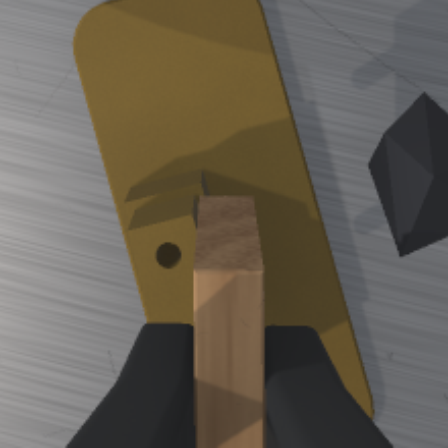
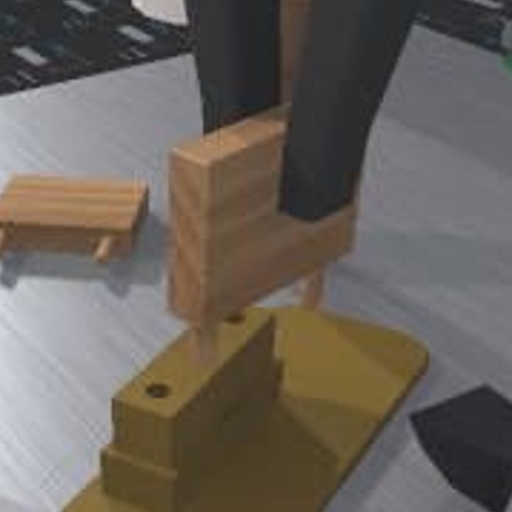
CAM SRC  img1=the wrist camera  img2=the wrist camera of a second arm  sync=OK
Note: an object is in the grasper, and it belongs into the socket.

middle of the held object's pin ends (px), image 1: (226, 290)
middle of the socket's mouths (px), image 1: (190, 334)
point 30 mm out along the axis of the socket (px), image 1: (181, 426)
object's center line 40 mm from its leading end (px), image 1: (229, 412)
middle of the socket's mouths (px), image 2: (198, 352)
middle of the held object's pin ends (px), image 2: (259, 333)
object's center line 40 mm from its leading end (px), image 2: (273, 149)
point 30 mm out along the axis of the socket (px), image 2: (201, 221)
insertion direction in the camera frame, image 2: [0.03, 0.76, 0.65]
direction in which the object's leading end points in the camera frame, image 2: [0.03, 0.76, 0.65]
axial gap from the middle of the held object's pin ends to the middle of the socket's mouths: 3.3 mm
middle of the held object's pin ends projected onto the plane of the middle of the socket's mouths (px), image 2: (258, 347)
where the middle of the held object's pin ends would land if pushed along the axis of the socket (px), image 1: (226, 283)
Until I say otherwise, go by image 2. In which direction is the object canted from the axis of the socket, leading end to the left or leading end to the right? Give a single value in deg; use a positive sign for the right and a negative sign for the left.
0
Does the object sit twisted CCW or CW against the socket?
It sits twisted 15° CW.
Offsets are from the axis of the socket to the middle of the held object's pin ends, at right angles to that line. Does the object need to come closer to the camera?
Yes.
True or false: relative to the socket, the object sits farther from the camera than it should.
True
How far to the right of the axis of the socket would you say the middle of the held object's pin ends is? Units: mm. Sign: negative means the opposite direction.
12.5
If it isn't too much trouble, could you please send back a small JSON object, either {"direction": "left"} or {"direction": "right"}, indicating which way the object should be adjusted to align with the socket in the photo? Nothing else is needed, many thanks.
{"direction": "left"}
